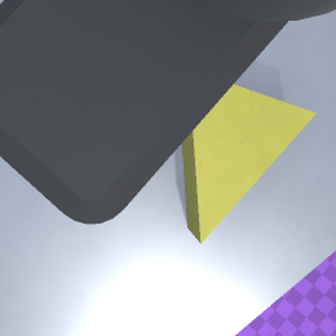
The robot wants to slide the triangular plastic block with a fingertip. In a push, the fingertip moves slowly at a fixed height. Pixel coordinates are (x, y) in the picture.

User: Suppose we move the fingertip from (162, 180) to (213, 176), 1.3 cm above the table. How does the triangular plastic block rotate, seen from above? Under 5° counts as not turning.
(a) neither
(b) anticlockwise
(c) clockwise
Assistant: b
